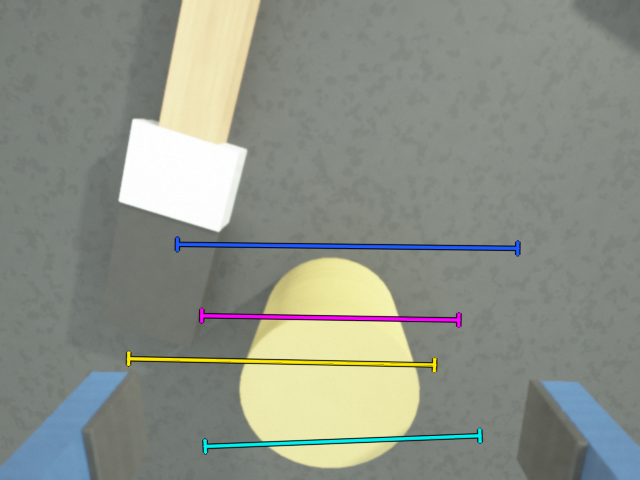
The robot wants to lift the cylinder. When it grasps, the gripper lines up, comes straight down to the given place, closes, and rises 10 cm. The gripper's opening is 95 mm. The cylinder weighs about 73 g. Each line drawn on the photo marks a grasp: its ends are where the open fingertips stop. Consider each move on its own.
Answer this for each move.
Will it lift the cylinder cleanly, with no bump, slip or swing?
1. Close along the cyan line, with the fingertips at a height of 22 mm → No
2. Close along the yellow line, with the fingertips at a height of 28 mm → Yes
